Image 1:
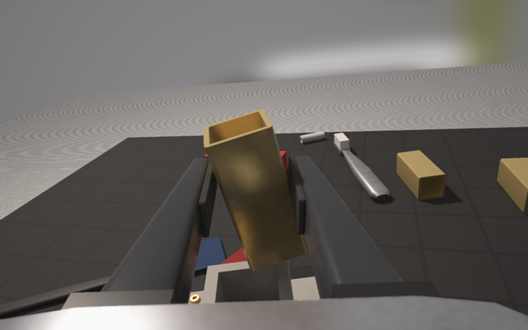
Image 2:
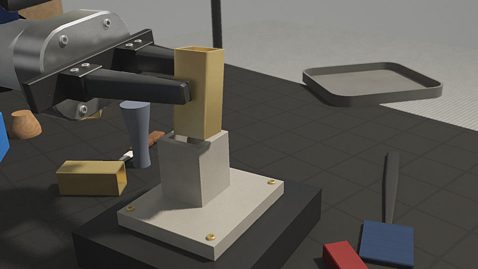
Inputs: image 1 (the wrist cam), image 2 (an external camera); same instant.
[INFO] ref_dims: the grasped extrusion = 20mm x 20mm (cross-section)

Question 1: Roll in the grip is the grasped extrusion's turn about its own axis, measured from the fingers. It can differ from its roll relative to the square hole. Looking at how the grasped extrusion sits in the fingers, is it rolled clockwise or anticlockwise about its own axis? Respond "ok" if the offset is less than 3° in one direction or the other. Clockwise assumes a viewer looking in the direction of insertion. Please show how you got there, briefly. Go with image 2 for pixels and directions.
Across its tip, its midline runs from (181, 129) to (213, 135)
Square in the fingers, that would run from (183, 129) to (212, 136)
So it's rolled about 7° anticlockwise
=> Anticlockwise
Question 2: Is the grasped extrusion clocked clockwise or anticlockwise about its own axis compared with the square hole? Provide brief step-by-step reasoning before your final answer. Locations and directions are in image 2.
Across its tip, its midline runs from (181, 129) to (213, 135)
Matched to the square hole, that would run from (183, 129) to (212, 136)
So it's rolled about 7° anticlockwise
=> Anticlockwise
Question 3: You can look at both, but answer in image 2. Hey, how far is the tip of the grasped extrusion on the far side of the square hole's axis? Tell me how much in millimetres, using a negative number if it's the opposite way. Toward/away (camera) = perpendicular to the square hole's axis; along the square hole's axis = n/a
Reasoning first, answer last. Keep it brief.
Image 2: tip at (197, 132), square hole at (192, 134)
Image 1: tip at (274, 244), square hole at (247, 290)
Let g be the gap along the axis, d the offset away from image 2's camera, and s the offset to the right in image 2
s ≈ 2.7 mm
In image 2 it looks 1.1 mm out along the axis: 0.92 g + 0.38 d = 1.1
In image 1 it looks 12.5 mm across the axis (right is positive): -0.87 d - 0.49 s = 12.5
Solving: g = 7.8 mm, d = -15.9 mm
=> -15.9
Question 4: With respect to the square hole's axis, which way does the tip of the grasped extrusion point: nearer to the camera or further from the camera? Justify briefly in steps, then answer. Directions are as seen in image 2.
Tip at (197, 132)
30 mm back along its center line: (199, 78)
If it were straight, that would be at (194, 79)
The difference has a component of 1.6 px further from the camera
At about 0.52 px/mm, that's 1.6 / 0.52 = 3.1 mm
Its top leans asin(3.1 / 30) = 6° that way, so its tip points nearer to the camera
=> Nearer
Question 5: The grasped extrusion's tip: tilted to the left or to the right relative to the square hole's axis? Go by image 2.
Left
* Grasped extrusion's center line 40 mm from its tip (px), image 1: (241, 142)
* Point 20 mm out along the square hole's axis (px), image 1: (237, 241)
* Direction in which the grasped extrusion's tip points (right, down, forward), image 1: [0.27, 0.87, 0.41]
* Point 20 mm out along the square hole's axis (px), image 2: (190, 102)
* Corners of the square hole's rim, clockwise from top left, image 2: (167, 137), (189, 125), (217, 132), (196, 144)
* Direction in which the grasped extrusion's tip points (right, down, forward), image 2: [-0.05, 0.96, 0.28]
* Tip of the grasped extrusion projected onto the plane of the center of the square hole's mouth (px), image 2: (198, 145)
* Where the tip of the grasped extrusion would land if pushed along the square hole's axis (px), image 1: (276, 261)
